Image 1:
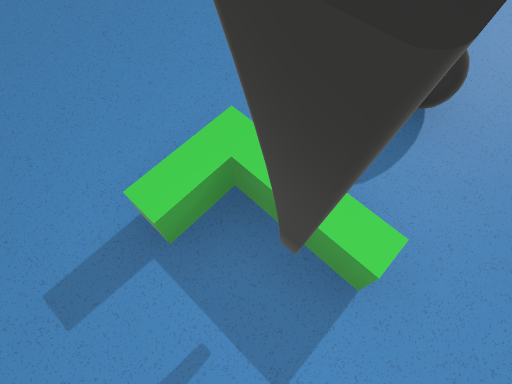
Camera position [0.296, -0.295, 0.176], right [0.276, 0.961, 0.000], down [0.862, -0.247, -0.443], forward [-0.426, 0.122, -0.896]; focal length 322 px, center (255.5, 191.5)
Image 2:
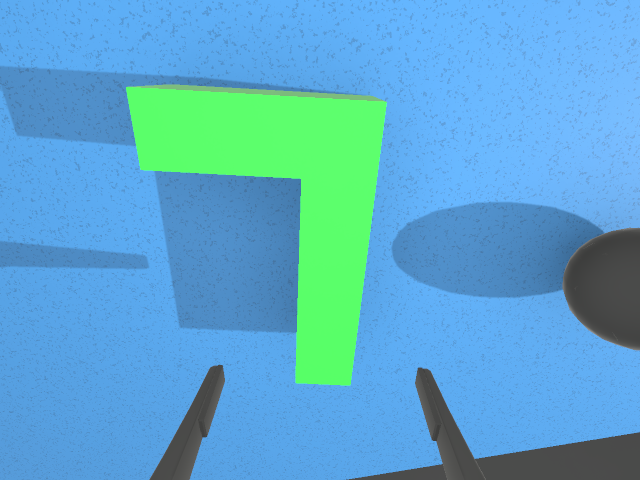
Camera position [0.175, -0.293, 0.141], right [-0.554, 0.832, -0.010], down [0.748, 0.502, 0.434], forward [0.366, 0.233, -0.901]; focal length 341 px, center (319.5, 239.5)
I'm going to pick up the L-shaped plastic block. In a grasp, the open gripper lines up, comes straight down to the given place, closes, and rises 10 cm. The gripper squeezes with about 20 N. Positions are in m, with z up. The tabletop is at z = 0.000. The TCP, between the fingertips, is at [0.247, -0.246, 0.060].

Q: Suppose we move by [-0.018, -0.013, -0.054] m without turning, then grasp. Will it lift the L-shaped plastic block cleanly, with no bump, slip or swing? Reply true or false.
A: true

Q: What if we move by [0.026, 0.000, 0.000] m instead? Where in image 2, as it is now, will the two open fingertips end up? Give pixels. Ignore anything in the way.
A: [190, 417] and [366, 420]

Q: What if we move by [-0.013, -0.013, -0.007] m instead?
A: [212, 312] and [406, 315]
